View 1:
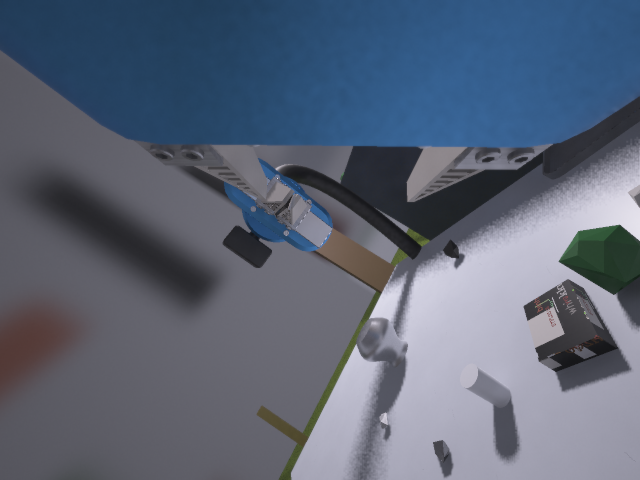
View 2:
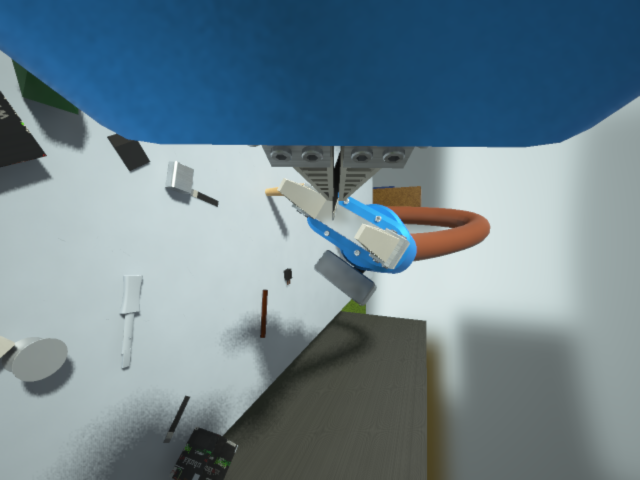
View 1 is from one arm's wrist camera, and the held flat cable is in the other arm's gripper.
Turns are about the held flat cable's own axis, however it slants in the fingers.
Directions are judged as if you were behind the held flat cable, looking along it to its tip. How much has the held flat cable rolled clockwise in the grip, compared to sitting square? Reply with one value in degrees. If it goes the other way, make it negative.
15
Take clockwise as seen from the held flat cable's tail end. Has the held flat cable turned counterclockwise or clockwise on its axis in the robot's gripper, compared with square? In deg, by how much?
Clockwise, 15°
